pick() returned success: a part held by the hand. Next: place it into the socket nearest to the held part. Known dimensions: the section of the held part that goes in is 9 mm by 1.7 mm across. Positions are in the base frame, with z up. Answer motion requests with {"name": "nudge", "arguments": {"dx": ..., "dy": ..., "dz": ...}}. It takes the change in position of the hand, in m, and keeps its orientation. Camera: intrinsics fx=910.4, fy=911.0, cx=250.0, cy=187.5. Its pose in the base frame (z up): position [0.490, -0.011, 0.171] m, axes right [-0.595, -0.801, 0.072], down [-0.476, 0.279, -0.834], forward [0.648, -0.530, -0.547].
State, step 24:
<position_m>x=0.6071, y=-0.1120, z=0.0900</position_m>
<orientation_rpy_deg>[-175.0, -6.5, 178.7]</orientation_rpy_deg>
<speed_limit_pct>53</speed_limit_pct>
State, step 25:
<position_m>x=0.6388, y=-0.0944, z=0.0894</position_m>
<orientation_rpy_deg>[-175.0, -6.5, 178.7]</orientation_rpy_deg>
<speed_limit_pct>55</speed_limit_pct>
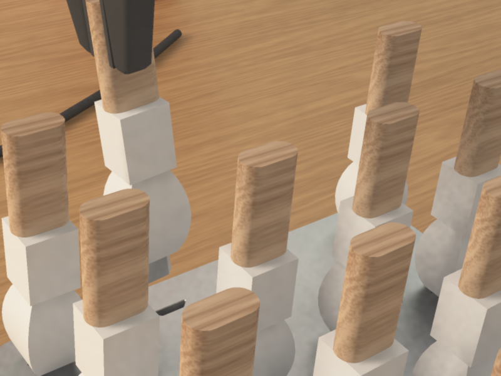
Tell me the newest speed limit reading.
55%

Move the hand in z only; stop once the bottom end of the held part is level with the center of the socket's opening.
{"name": "nudge", "arguments": {"dx": 0.0000, "dy": 0.0000, "dz": -0.0133}}

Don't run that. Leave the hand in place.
{"name": "nudge", "arguments": {"dx": 0.0000, "dy": 0.0000, "dz": 0.0000}}
